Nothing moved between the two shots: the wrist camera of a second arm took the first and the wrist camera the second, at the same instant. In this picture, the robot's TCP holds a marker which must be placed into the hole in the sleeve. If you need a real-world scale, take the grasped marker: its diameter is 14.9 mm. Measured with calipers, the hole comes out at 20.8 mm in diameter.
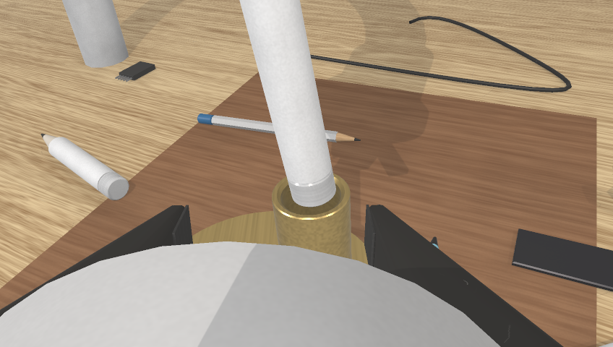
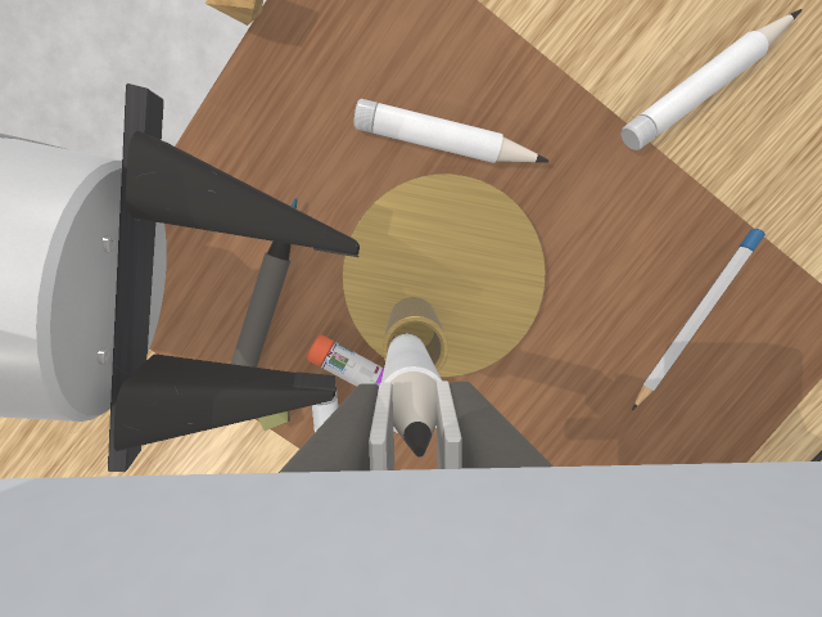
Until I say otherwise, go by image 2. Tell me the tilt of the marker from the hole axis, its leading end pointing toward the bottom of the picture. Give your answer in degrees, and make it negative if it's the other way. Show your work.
Leading end at (406, 352)
50 mm back along its center line: (409, 376)
If it were straight, that would be at (407, 396)
The difference has a component of 19.6 px toward the top of the picture
At about 3.47 px/mm, that's 19.6 / 3.47 = 5.6 mm
Its tail end leans asin(5.6 / 50) = 6° that way, so its leading end points toward the bottom of the picture
Answer: 6
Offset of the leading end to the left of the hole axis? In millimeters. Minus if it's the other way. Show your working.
Leading end at (406, 352), hole at (415, 349)
Gap along the axis ≈ 1.9 mm
Pushed straight in, it lands at (406, 350)
Its miss has a component of 8.9 px left
Scale that way ≈ 2.48 px/mm
Offset = 8.9 / 2.48 = 3.6 mm
Answer: 3.6
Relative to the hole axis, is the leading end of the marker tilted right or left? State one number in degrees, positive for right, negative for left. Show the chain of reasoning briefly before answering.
Leading end at (406, 352)
50 mm back along its center line: (409, 376)
If it were straight, that would be at (407, 396)
The difference has a component of 2.9 px right
At about 3.6 px/mm, that's 2.9 / 3.6 = 0.8 mm
Its tail end leans asin(0.8 / 50) = 1° that way, so its leading end points left
Answer: -1
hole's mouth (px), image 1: (310, 192)
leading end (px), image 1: (314, 194)
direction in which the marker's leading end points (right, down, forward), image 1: [0.18, 0.78, 0.59]
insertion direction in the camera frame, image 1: [0.07, 0.80, 0.60]
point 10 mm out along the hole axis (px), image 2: (416, 355)
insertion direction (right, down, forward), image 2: [-0.01, -0.14, 0.99]
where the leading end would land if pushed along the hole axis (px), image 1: (314, 198)
